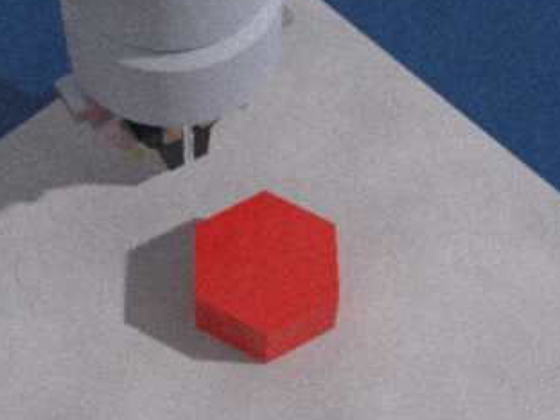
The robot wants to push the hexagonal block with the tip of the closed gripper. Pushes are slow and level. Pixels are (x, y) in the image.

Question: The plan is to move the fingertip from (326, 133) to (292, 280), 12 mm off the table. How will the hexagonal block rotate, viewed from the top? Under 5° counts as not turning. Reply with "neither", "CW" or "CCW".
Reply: CW
